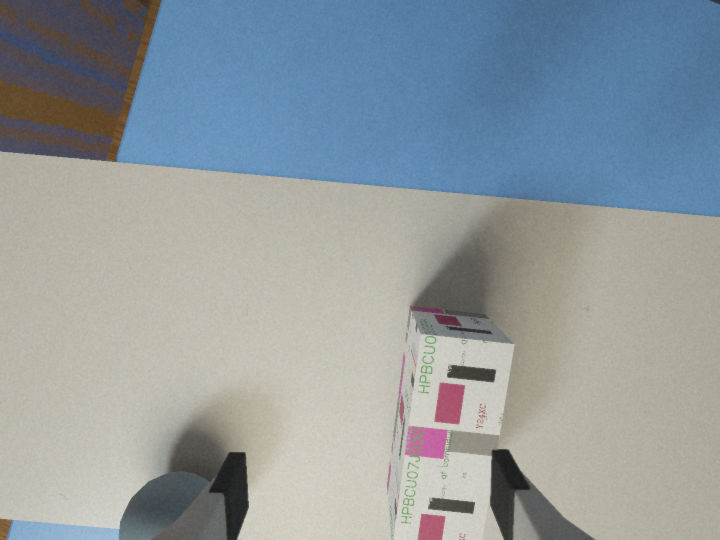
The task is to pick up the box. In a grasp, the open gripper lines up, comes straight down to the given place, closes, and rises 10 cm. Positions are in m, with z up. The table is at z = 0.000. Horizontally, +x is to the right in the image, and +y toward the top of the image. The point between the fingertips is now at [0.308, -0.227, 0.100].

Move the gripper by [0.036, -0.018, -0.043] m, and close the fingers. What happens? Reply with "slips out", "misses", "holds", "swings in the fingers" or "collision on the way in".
misses

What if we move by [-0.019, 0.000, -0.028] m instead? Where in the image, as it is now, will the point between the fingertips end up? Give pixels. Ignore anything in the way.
[318, 436]

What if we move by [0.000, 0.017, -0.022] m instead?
[368, 401]

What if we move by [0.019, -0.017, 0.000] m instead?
[426, 524]

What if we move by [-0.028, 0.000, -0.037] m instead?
[298, 425]

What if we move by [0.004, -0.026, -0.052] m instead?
[376, 465]

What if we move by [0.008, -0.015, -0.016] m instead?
[389, 491]

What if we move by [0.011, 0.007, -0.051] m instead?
[392, 395]

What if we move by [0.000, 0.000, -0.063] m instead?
[367, 399]
